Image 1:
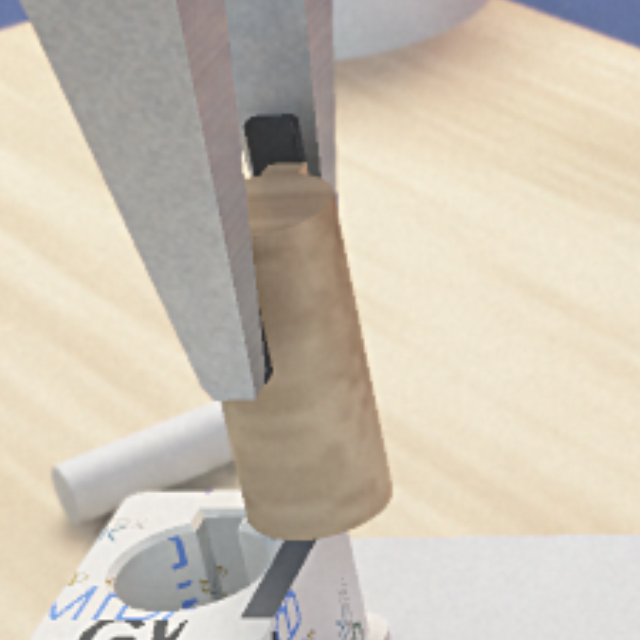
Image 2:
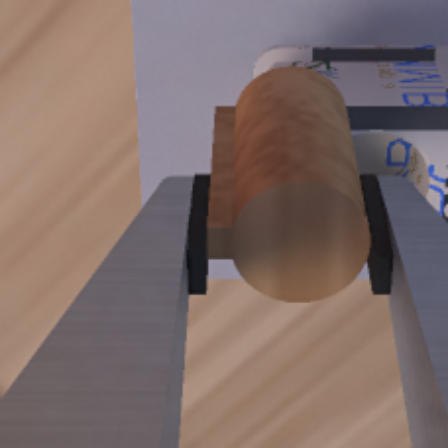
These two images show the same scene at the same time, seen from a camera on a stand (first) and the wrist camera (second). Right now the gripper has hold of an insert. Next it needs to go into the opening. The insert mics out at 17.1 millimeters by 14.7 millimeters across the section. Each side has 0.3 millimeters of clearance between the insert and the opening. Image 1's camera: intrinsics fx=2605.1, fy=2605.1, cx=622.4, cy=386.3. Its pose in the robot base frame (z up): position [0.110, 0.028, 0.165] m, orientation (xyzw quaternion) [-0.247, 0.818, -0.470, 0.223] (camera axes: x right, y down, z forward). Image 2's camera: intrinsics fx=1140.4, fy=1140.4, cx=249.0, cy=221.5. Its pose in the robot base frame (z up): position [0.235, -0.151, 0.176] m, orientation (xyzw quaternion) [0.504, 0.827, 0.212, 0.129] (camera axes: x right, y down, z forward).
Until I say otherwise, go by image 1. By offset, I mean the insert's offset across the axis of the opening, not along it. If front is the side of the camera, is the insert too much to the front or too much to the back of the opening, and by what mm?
Too much to the back, 6.2 mm.

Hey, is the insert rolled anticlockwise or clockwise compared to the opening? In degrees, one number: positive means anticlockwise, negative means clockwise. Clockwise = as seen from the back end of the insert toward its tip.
0.0

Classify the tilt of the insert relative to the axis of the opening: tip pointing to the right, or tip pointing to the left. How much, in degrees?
0.0°
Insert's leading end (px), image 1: [320, 501]
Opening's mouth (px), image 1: [190, 564]
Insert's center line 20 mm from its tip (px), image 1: [281, 322]
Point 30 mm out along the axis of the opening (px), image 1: [122, 286]
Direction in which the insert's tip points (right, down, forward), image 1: [0.13, 0.88, 0.46]
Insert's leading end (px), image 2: [290, 119]
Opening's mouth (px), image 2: [373, 186]
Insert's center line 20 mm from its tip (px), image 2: [295, 190]
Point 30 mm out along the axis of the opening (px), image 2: [398, 309]
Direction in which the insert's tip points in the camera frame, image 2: [0.00, -0.48, 0.88]
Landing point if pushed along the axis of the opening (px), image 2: [290, 119]
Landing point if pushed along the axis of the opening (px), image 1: [320, 502]
